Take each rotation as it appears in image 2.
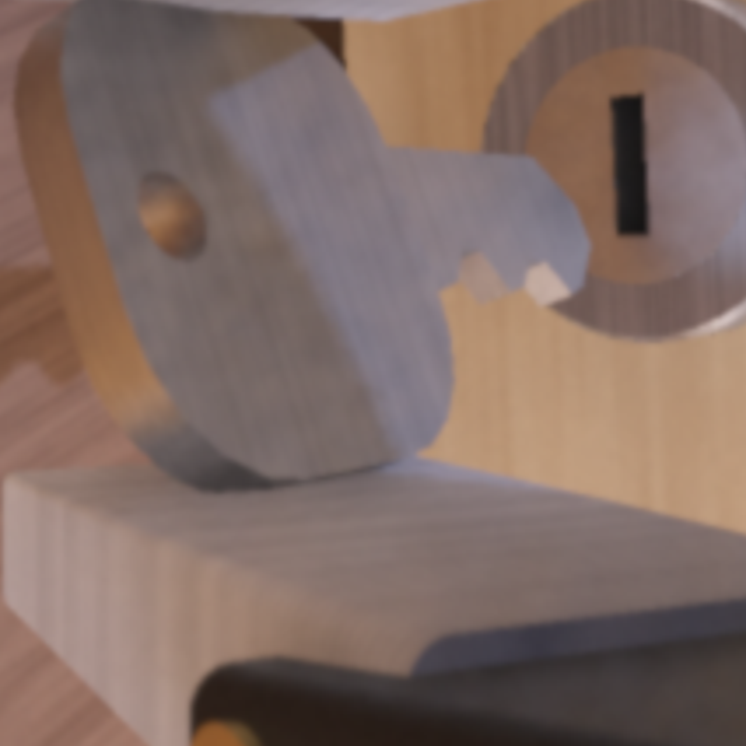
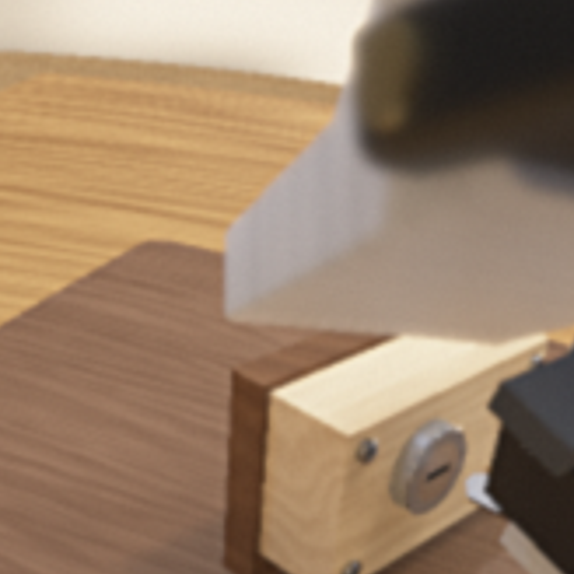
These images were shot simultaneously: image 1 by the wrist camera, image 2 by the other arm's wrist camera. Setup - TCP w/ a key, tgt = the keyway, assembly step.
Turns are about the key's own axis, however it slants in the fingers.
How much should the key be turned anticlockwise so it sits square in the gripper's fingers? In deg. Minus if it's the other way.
-22.1

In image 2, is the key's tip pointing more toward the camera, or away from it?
away
